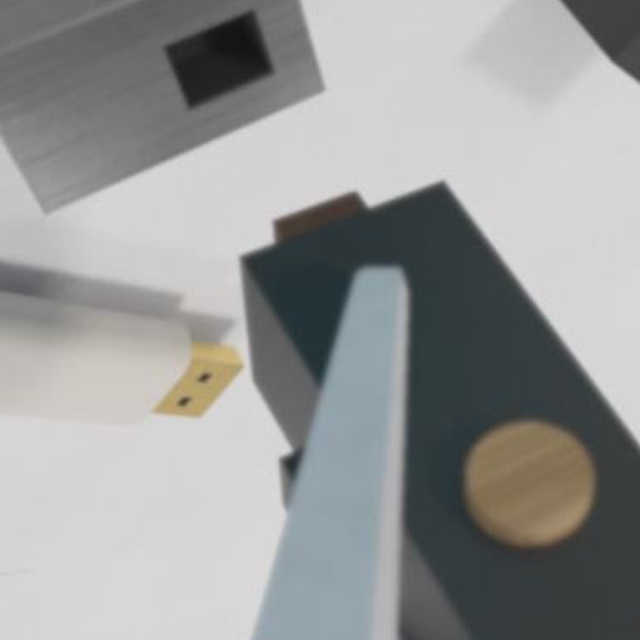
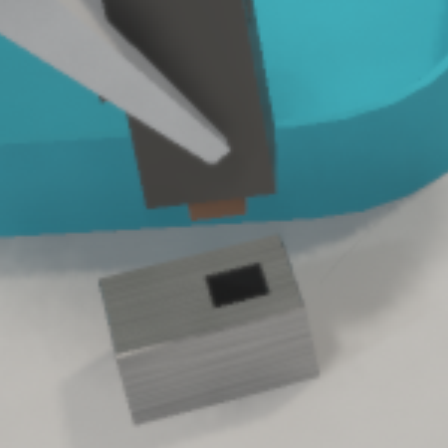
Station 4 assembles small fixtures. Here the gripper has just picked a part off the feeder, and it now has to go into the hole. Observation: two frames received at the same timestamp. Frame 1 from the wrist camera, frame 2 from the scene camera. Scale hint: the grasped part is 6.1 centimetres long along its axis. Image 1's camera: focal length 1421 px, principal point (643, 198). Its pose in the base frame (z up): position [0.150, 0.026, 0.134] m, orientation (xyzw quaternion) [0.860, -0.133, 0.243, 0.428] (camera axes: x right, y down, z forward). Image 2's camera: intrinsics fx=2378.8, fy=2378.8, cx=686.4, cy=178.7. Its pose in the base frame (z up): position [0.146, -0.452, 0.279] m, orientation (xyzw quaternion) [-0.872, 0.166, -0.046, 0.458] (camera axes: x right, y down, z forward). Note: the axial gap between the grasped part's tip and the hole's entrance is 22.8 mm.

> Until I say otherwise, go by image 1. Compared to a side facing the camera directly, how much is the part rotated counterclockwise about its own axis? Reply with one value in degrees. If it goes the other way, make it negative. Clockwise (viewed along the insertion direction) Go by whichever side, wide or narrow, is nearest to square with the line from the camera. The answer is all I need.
-19
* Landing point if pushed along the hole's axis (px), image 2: (242, 304)
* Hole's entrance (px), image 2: (237, 285)
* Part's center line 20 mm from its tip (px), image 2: (200, 108)
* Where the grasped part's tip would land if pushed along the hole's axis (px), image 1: (233, 97)

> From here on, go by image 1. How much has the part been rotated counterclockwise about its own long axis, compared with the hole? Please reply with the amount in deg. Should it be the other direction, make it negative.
-10

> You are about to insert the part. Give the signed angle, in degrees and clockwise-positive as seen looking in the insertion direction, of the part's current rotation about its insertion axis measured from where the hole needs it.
+10°
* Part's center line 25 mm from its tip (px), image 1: (427, 405)
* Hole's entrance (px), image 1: (221, 60)
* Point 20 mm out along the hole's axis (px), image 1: (293, 180)
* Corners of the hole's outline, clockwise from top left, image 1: (166, 47), (252, 11), (272, 73), (190, 108)

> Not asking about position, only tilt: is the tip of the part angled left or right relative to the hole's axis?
Left
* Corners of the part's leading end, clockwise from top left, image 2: (193, 191), (244, 185), (244, 214), (192, 220)
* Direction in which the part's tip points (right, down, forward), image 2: [0.04, 0.82, 0.57]
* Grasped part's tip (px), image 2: (218, 202)
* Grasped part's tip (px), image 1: (315, 233)

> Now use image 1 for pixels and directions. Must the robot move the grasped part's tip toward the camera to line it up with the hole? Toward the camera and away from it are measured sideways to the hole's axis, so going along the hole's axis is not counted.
Yes

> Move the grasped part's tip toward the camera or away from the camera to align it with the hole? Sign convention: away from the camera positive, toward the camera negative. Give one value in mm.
-6.0
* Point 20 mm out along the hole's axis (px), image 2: (217, 197)

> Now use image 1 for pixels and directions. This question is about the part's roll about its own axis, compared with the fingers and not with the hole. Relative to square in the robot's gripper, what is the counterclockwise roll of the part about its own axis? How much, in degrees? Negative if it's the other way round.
-10
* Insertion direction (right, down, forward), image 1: [-0.53, -0.67, 0.52]

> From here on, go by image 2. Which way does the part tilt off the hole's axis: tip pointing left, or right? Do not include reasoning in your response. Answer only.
Left
